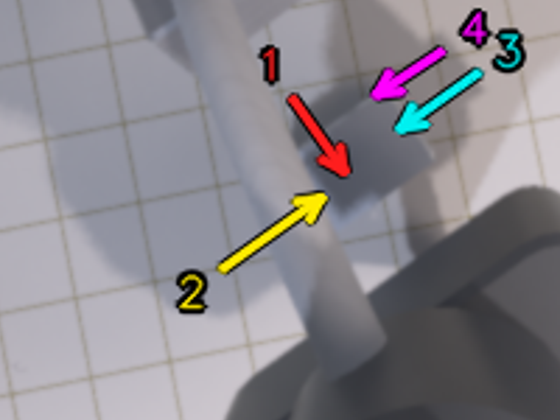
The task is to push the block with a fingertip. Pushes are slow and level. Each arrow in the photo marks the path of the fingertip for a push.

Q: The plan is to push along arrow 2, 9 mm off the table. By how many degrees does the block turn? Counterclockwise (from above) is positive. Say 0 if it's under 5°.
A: 0
